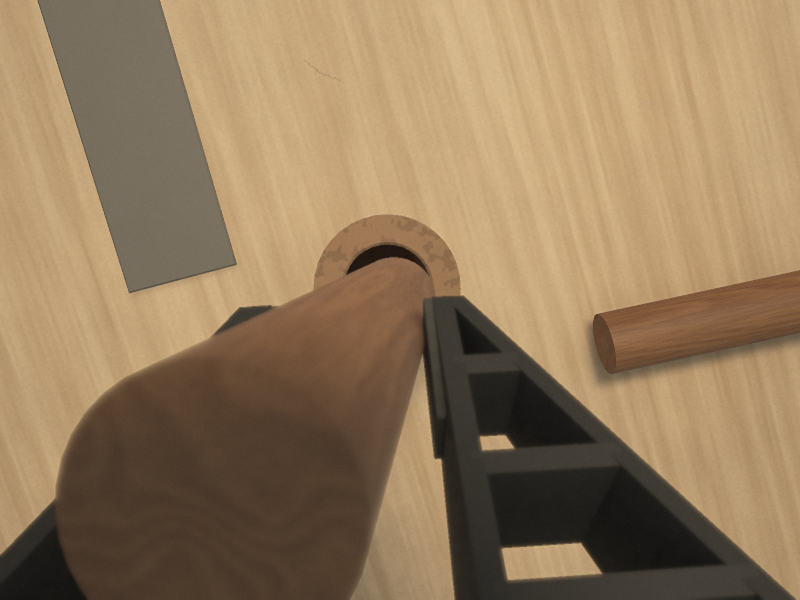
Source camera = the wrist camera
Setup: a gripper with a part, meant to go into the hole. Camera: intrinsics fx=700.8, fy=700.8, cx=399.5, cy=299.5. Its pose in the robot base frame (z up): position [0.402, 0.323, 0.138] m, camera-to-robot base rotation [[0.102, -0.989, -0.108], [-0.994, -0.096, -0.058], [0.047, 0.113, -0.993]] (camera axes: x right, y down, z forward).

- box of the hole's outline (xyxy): [343, 244, 431, 331]
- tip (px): (394, 299)
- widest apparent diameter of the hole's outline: 87 px
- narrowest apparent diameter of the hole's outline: 86 px
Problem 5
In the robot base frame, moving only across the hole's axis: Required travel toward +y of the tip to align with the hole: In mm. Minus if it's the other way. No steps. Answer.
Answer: 1
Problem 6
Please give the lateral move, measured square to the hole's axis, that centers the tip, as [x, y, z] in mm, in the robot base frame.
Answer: [0.9, 1.0, 0.0]
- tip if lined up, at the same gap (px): (389, 293)
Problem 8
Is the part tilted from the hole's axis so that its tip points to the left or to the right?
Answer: right
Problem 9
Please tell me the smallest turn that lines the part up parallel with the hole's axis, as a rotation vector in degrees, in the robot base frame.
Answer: [7, 1, 0]
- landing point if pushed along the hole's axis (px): (392, 293)
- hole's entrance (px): (387, 288)
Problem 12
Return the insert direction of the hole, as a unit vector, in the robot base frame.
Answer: [0.00, 0.00, -1.00]
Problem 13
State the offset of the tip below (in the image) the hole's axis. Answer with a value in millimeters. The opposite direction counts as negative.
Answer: 1
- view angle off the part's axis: 8 deg
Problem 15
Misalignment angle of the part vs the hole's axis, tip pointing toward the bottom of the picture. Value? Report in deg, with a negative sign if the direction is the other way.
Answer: 0
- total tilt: 7 deg
